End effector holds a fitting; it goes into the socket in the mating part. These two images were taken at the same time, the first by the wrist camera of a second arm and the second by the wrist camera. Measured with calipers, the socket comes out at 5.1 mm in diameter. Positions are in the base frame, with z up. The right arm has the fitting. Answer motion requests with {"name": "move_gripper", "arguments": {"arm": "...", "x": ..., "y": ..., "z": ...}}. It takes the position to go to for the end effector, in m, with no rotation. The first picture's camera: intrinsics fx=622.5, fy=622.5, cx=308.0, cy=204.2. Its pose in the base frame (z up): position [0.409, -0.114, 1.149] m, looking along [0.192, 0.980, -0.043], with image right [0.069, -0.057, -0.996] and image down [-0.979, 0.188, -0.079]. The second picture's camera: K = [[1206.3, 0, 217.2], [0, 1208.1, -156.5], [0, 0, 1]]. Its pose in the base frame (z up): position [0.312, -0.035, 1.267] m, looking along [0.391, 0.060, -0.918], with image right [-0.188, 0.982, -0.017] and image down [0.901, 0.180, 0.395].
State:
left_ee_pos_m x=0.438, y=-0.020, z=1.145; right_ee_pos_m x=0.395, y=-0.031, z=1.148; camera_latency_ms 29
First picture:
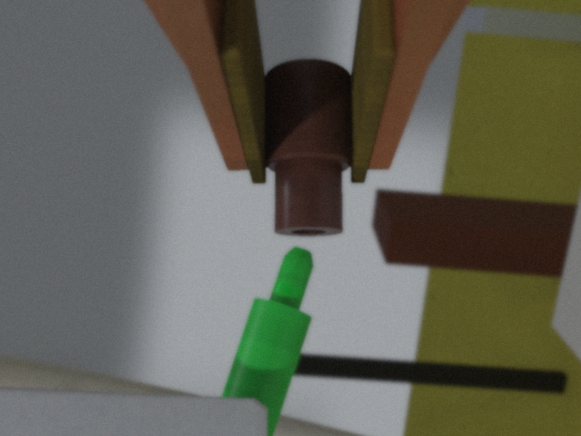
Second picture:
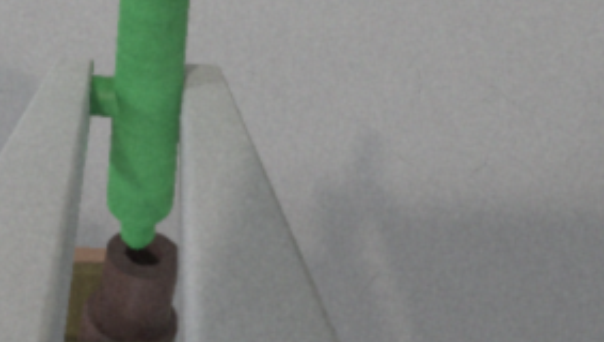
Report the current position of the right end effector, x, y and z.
x=0.395, y=-0.031, z=1.148
